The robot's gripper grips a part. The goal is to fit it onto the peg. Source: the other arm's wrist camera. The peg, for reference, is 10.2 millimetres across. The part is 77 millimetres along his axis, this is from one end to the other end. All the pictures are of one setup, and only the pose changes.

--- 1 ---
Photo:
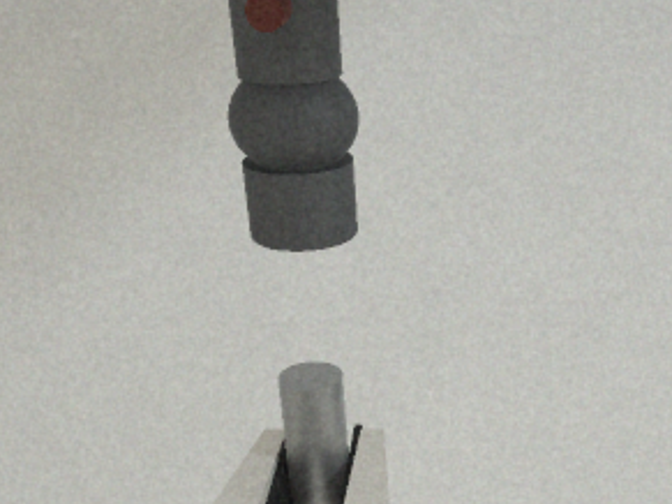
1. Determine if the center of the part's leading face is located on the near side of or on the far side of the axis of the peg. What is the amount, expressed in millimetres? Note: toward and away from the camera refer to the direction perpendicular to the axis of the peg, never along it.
3.3 mm to the far side

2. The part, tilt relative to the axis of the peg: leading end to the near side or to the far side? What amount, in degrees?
0.0°

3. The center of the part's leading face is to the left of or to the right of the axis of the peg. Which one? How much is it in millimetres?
1.2 mm right

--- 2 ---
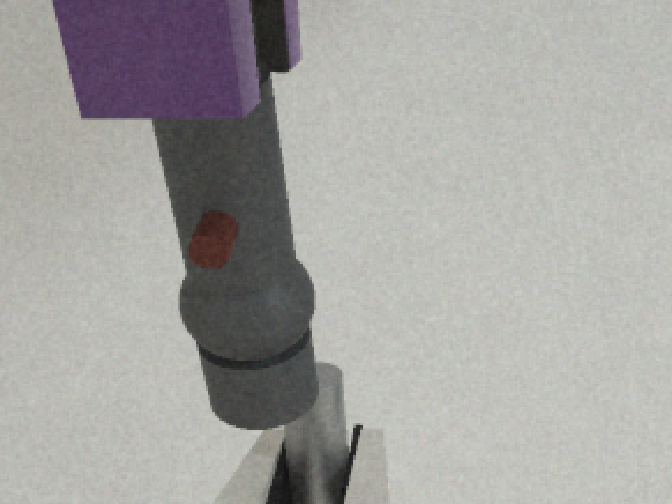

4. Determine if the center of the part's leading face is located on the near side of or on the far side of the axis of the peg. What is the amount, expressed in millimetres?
8.0 mm to the near side

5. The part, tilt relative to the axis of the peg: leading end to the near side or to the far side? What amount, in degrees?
11.2° to the far side

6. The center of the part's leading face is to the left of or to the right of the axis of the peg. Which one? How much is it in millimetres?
7.1 mm left
